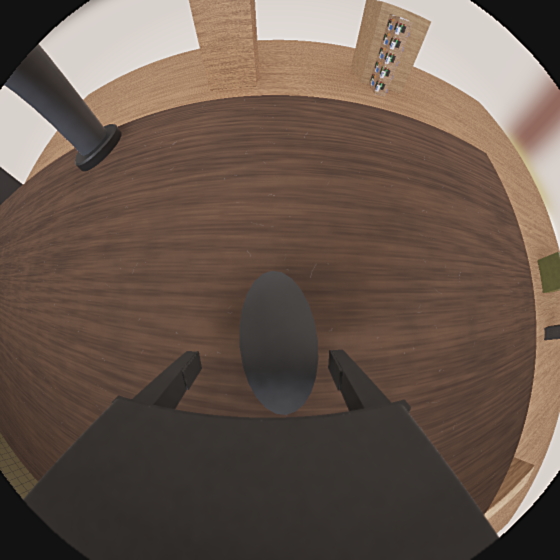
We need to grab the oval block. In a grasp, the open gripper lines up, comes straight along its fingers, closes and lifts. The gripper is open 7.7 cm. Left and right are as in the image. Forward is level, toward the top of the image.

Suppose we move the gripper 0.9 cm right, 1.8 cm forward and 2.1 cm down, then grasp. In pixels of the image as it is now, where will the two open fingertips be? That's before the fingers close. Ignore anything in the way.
(224, 331) and (334, 329)

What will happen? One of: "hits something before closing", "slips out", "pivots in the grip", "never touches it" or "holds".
holds
